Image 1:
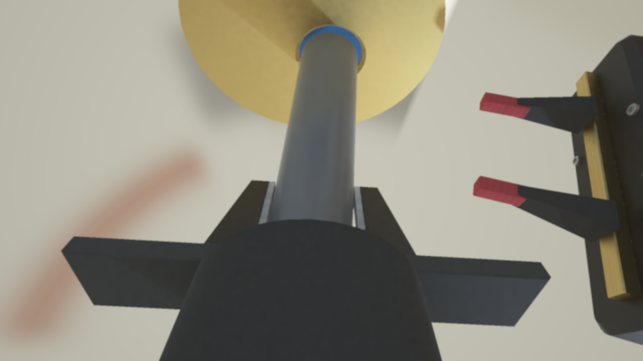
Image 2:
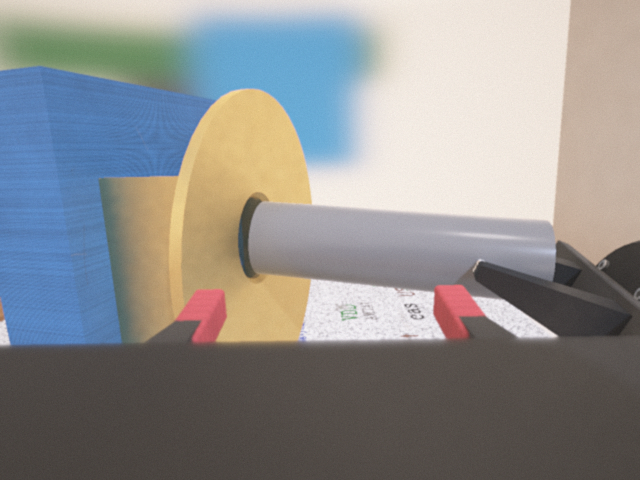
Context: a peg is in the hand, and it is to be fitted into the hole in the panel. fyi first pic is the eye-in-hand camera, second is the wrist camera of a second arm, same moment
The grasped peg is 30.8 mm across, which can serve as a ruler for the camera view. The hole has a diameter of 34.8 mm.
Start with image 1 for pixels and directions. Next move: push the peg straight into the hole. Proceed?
Not yet. Swing the peg's back end 2° to the right and 4° further from the camera, pivoting on its tip. Then push it straight in.
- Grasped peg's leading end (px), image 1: (329, 58)
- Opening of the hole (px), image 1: (330, 57)
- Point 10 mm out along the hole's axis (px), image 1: (330, 69)
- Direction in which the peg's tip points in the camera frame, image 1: [0.08, -0.82, 0.56]
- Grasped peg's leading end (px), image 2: (262, 237)
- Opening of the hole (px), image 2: (259, 237)
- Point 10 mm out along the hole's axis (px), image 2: (281, 238)
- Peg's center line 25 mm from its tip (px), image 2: (320, 242)
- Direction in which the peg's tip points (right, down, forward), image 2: [-0.97, -0.08, 0.22]
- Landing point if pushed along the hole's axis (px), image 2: (259, 237)
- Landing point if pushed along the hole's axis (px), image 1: (329, 57)
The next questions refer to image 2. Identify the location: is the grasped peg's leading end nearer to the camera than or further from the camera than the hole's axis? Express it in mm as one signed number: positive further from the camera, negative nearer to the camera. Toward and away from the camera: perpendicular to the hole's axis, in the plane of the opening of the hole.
1
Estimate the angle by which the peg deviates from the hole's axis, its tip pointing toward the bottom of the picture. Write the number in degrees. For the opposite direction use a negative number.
-3
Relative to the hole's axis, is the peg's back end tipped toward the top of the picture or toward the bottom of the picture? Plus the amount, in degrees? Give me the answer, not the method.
Down, 3°
